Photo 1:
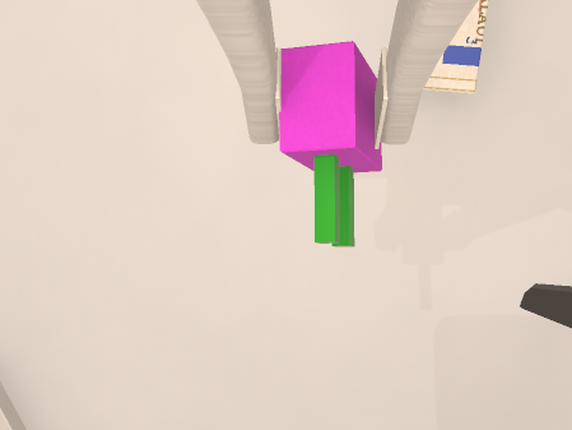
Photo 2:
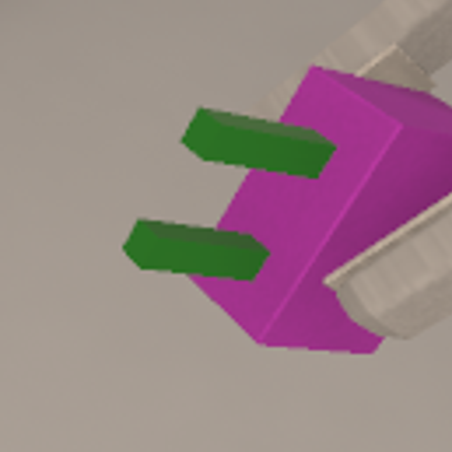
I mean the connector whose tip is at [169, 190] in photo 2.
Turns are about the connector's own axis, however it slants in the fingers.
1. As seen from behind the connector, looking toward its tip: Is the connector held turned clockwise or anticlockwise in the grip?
clockwise

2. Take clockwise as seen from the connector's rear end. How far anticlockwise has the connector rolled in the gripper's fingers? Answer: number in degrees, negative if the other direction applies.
-16
